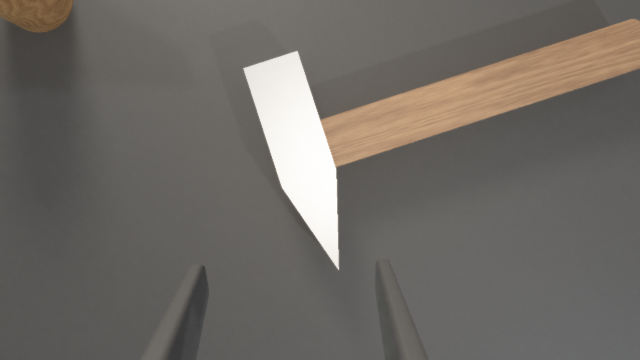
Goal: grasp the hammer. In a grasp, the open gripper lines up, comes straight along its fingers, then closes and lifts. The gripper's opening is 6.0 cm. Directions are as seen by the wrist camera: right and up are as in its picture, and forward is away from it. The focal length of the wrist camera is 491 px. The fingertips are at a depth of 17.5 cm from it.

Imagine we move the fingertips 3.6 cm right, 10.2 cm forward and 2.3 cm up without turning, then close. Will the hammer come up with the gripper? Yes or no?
No

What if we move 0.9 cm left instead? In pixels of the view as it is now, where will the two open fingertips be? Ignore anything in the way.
(180, 278) and (349, 274)

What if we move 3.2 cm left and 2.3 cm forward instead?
(140, 267) and (289, 263)
